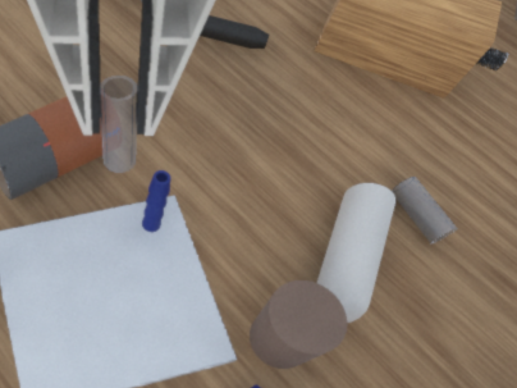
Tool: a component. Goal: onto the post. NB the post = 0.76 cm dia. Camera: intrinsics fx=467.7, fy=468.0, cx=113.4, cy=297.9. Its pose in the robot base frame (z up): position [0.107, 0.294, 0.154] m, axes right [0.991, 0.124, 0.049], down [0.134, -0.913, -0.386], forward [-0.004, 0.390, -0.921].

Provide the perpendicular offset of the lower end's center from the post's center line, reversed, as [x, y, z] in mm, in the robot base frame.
[14.4, 2.5, 0.0]
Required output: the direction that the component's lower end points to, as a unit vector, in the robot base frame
[0.08, -0.08, -0.99]
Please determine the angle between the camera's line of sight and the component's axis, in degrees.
44 deg
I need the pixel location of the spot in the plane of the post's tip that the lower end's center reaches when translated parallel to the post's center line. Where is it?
(118, 177)
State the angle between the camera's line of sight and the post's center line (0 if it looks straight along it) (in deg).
38 deg
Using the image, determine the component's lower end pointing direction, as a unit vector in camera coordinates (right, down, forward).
[0.02, 0.47, 0.88]
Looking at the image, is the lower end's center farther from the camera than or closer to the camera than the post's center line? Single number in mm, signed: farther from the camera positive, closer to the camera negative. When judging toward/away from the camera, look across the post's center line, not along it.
-2.9
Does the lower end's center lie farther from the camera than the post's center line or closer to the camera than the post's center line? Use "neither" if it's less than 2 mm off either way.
Closer
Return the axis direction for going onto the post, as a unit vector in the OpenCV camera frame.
[-0.05, 0.39, 0.92]
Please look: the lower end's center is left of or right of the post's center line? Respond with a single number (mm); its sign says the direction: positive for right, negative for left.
-14.4
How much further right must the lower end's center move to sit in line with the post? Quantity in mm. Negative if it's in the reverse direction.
+14.4
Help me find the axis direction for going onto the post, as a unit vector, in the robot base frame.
[0.00, 0.00, -1.00]
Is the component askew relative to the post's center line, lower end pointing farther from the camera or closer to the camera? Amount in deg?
Closer, 5 deg
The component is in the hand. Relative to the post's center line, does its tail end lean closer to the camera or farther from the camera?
Farther
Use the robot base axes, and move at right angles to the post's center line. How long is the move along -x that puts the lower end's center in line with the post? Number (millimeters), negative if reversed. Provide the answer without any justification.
-14.4
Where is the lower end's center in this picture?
(119, 161)
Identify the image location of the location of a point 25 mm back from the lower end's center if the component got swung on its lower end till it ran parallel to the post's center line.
(125, 99)
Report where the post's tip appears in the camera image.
(161, 177)
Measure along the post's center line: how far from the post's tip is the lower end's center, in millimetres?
8.3 mm
